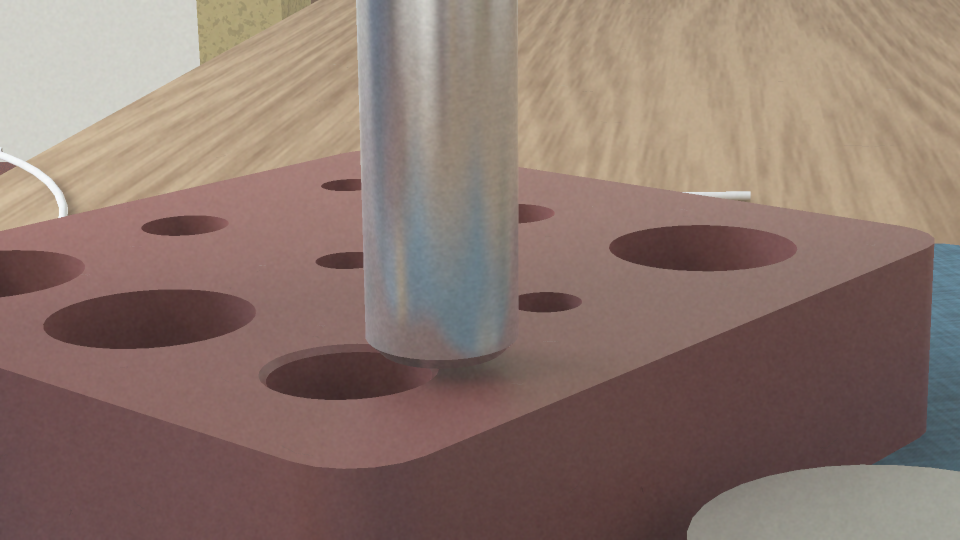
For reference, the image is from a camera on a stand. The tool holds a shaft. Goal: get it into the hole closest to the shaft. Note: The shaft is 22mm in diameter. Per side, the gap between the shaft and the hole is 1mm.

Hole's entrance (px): [348, 370]
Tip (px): [442, 347]
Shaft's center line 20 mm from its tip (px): [440, 212]
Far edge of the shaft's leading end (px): [440, 327]
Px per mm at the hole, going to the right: 7.0
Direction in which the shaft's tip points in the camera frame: [0.01, 0.96, 0.29]
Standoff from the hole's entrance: 0.0029 m
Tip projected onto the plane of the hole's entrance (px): [442, 366]
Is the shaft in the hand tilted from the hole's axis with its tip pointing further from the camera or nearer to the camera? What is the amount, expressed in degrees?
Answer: Further, 2 degrees
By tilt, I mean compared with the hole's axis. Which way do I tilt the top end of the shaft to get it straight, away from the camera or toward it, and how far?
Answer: Away from the camera, 2 degrees
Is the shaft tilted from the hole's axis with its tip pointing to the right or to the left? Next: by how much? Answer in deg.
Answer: Left, 1 degree
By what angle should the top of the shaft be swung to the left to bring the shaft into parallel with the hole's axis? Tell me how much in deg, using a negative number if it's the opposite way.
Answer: 1
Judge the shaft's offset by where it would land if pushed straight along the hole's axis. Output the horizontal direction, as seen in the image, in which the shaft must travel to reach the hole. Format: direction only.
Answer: left
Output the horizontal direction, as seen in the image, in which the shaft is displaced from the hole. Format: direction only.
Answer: right
